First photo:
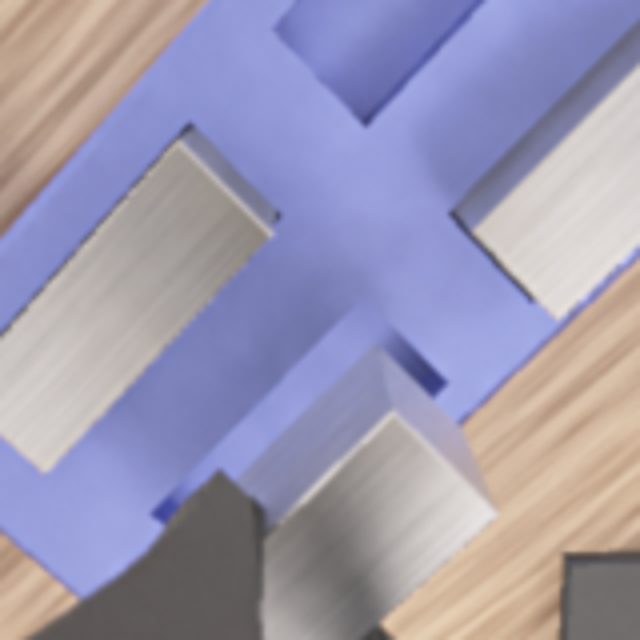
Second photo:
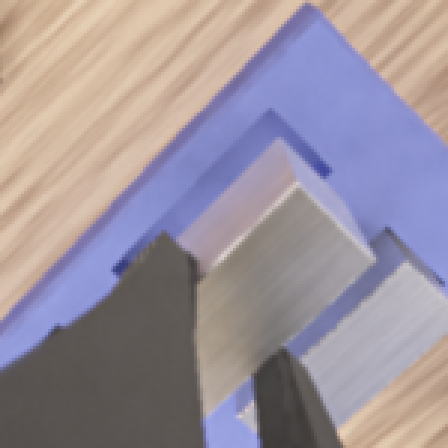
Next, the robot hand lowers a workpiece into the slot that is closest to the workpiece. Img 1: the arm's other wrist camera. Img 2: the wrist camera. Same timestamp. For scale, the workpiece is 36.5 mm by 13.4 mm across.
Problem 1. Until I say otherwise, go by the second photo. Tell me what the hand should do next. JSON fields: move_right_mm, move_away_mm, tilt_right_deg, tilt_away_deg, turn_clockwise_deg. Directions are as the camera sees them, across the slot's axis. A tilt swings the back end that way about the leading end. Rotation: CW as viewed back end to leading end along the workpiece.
{"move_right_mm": 0.1, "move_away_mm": 0.0, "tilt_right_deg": 0, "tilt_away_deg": 0, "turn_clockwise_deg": 0}
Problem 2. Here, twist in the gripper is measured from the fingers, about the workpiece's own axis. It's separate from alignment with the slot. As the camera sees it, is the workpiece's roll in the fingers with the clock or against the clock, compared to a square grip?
against the clock
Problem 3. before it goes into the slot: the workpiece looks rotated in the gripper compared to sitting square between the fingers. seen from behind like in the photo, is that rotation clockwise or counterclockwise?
counterclockwise
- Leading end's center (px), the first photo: [297, 502]
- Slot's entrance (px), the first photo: [296, 449]
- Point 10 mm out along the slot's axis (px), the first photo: [296, 474]
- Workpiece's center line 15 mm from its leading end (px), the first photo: [298, 551]
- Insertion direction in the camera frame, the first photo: [0.01, -0.39, 0.92]
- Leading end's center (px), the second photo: [221, 257]
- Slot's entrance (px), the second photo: [219, 221]
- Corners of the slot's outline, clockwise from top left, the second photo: [269, 106], [333, 170], [173, 326], [109, 269]
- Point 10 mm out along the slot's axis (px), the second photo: [220, 238]
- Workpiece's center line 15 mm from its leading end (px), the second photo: [224, 291]
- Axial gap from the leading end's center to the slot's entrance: 20.3 mm
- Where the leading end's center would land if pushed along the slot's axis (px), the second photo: [218, 220]
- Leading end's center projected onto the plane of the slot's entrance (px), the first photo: [297, 450]
